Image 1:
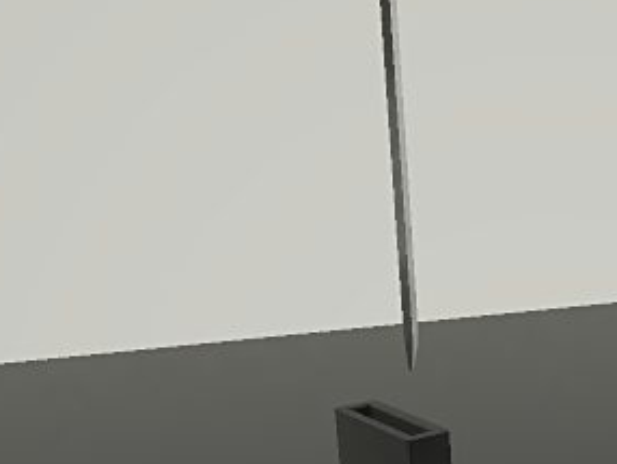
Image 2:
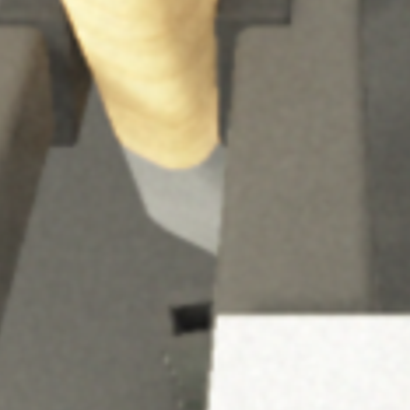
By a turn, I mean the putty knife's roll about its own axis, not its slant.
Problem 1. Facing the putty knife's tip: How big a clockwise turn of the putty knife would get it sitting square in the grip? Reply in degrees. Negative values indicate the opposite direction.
+26
